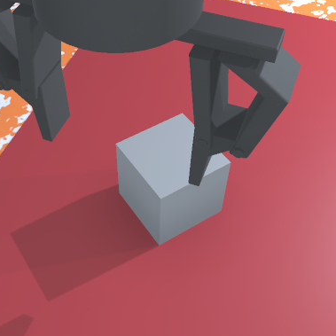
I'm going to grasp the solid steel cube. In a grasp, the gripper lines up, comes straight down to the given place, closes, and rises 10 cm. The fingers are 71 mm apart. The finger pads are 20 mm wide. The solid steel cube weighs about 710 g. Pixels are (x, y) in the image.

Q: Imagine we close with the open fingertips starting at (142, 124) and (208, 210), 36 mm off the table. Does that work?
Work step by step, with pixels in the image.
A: Way in: clear.
The fingers overlap it by 9 mm from their tips.
Width at the pads: 45 mm
Once gripped, the pads press on it head-on.
Weight: about 710 g
Center of mass: (170, 178), 1 mm horizontally from the middle of where it's gripped
The pads can hold that.
Answer: Yes.
